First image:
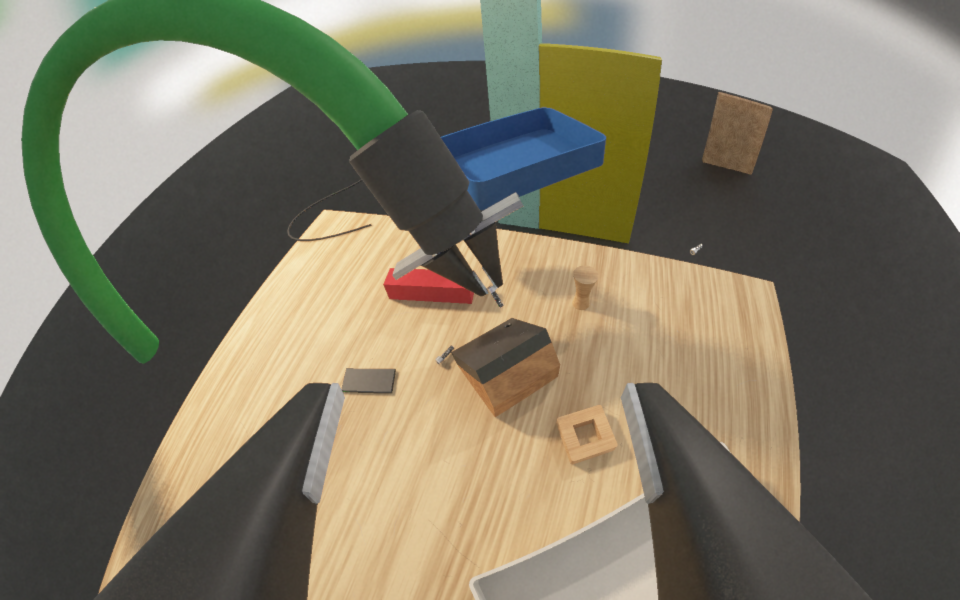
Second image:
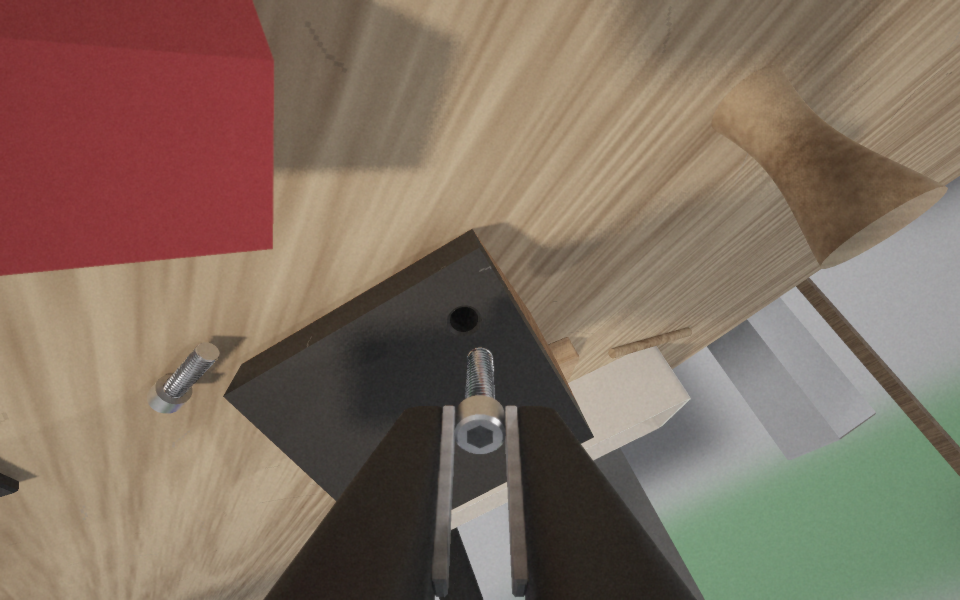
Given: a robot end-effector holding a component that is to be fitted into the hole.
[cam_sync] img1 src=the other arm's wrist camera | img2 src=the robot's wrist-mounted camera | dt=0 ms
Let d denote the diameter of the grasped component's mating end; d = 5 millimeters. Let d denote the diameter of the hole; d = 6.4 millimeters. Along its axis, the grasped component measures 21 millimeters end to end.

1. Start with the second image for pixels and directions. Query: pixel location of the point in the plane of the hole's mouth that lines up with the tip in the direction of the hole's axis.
(469, 313)

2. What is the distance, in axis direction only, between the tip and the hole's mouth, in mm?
18.4 mm

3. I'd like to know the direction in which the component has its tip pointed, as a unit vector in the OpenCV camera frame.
[0.00, -0.45, 0.89]

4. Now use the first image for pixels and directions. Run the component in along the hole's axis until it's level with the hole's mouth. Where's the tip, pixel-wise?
(509, 324)

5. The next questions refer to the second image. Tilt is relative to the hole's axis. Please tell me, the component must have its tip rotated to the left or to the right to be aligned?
To the left.

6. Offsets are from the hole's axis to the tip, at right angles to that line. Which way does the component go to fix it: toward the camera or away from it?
Away from the camera, 1.7 mm.

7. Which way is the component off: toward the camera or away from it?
Toward the camera, 1.7 mm.

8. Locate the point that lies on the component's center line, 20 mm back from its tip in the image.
(479, 431)

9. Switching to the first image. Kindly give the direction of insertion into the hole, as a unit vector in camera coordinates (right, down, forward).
[0.39, 0.88, 0.26]

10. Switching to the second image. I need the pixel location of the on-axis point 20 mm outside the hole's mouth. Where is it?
(474, 372)

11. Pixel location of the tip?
(479, 358)

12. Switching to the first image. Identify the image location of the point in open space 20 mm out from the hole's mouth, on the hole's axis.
(499, 305)

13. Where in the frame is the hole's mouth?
(508, 325)

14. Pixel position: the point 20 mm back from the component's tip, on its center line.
(490, 287)

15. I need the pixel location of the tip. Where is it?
(501, 306)

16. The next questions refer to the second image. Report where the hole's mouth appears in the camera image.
(464, 321)

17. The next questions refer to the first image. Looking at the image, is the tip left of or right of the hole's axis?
Right

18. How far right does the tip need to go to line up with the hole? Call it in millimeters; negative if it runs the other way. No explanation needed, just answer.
-1.5
